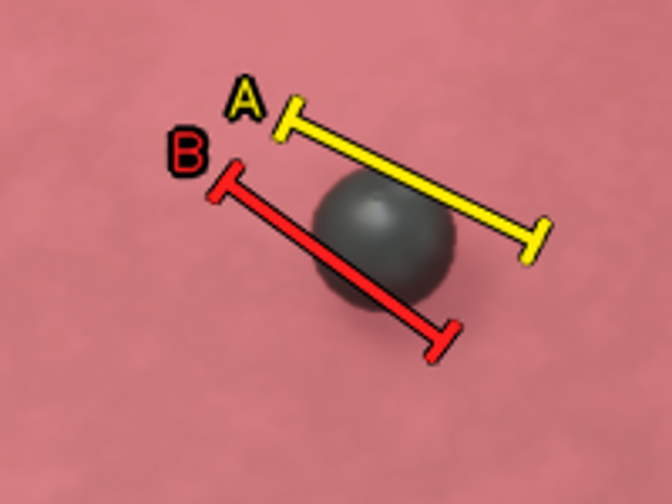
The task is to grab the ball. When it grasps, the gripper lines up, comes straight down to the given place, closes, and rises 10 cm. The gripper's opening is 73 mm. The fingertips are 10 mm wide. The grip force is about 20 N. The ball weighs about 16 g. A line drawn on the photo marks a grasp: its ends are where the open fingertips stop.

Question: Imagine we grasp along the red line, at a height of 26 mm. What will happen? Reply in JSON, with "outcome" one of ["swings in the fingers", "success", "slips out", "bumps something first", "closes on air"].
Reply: {"outcome": "slips out"}
